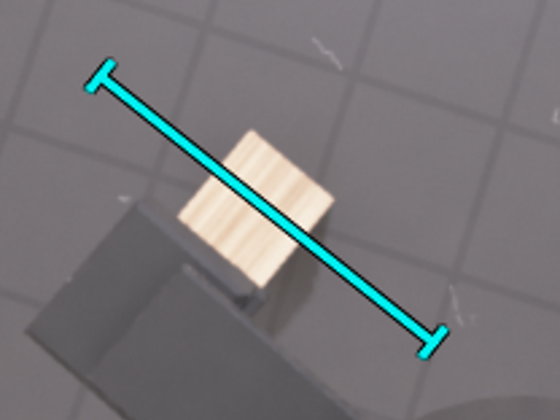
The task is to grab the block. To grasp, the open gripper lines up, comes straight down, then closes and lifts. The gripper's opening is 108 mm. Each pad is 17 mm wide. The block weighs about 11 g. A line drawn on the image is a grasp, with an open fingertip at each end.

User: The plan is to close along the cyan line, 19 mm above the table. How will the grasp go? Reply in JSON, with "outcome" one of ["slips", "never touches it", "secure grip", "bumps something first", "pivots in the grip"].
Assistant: {"outcome": "secure grip"}
